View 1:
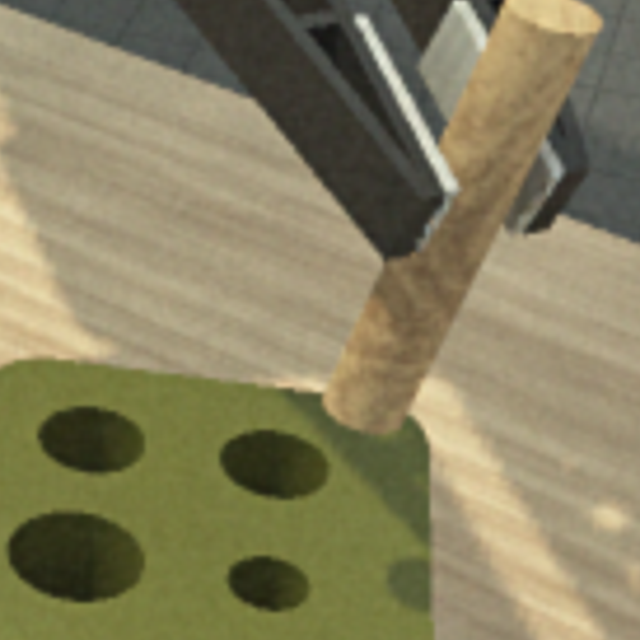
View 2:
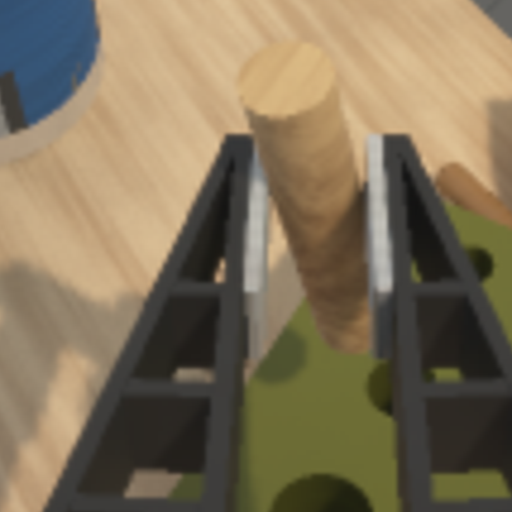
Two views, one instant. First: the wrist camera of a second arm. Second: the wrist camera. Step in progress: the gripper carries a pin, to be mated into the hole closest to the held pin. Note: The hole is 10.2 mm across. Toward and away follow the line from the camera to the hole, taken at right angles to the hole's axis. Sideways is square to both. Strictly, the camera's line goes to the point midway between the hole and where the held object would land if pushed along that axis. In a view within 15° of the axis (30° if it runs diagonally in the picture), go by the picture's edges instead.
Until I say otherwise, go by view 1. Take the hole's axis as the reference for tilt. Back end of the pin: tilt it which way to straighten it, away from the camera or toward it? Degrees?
Toward the camera, 5.5°
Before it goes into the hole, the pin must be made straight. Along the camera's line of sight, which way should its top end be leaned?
Toward the camera
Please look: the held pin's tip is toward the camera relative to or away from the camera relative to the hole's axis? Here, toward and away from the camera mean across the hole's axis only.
Away
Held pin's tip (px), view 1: [362, 409]
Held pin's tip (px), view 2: [354, 321]
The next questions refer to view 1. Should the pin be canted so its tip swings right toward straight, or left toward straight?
Right
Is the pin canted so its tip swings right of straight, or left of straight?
Left
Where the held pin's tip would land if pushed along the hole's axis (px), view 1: [314, 561]
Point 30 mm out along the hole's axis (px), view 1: [325, 389]
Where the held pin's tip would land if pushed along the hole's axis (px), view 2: [350, 399]
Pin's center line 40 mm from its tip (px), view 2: [301, 136]
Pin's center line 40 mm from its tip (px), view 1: [513, 96]
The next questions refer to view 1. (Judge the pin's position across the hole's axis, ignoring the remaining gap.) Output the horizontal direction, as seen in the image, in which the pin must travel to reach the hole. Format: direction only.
left
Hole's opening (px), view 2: [401, 386]
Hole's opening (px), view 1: [268, 583]
